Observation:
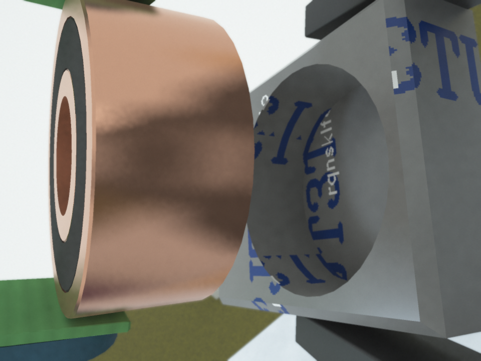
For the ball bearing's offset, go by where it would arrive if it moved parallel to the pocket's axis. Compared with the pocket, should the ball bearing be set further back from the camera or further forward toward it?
Further back
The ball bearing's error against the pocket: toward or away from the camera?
Toward
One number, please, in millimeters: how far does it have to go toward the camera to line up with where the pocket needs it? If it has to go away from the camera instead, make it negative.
-3 mm
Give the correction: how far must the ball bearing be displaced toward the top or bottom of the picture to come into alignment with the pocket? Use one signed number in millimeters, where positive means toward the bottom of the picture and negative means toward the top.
+2 mm
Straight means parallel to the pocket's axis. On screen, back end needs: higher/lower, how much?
Higher, 3°
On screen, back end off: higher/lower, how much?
Lower, 3°
